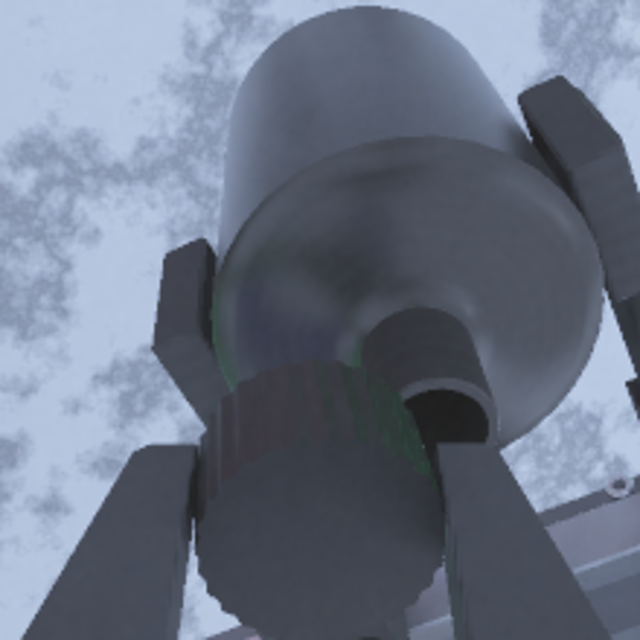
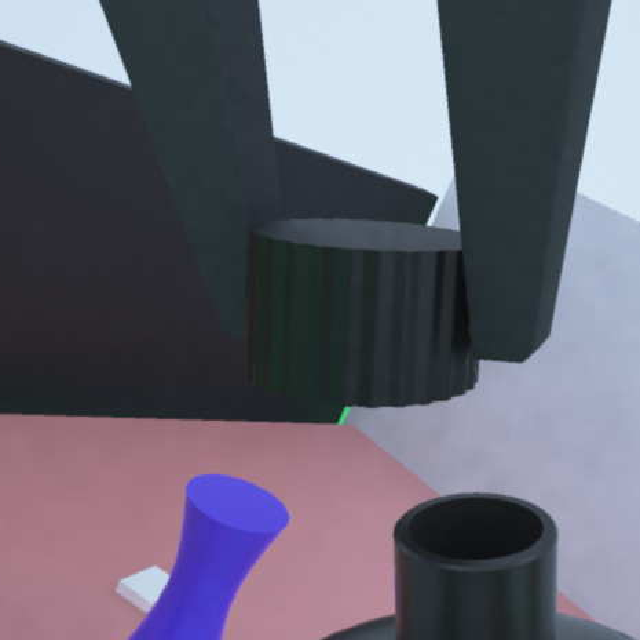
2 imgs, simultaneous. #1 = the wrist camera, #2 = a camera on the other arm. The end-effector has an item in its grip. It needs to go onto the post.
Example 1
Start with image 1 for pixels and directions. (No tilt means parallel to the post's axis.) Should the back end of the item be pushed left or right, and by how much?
Left, 3°
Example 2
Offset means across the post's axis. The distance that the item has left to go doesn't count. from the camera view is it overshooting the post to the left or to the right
to the left
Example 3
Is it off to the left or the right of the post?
left
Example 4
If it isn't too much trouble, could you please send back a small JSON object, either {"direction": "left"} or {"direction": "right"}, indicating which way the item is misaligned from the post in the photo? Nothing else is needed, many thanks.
{"direction": "left"}
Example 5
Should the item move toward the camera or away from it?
away
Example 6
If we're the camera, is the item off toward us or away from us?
toward us
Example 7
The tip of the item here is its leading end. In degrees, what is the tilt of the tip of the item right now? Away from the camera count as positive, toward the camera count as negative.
+4°
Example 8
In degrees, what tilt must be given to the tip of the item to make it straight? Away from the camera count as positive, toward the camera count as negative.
-4°
